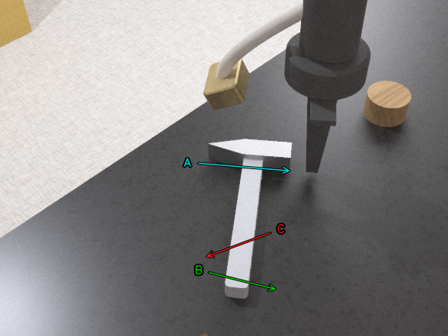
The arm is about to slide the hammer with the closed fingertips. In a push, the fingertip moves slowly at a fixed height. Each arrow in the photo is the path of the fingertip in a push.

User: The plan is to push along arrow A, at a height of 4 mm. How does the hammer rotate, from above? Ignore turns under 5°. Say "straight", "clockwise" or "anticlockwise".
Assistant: anticlockwise
